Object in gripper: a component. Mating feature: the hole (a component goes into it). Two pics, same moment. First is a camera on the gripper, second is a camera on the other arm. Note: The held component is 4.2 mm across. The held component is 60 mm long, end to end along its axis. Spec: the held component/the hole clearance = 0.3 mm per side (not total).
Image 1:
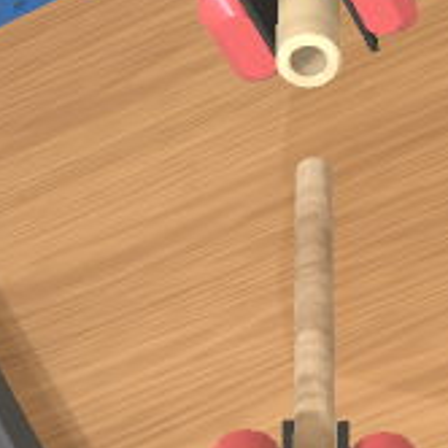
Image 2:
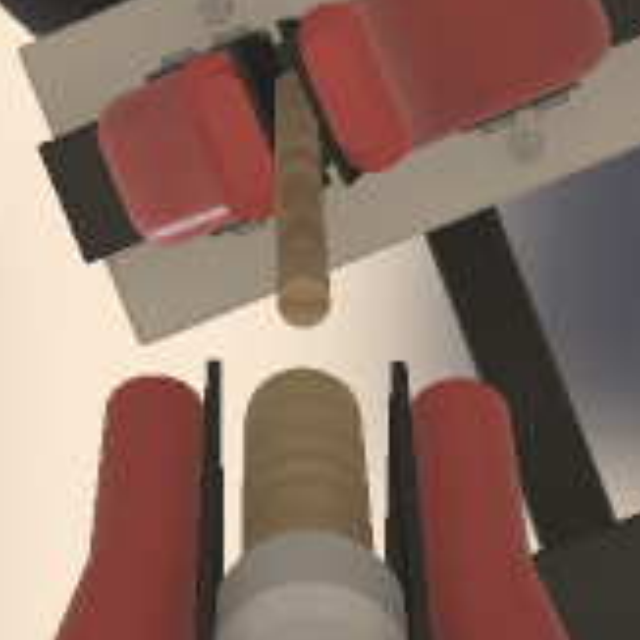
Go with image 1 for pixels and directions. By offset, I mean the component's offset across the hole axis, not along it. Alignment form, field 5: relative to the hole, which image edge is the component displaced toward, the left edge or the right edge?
Right edge
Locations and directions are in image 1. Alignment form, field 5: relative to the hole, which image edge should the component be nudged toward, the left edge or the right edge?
Left edge
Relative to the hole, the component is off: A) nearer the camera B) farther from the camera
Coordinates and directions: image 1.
B
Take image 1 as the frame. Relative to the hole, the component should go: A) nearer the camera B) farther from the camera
A
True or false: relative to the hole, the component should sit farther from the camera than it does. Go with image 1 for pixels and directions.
False
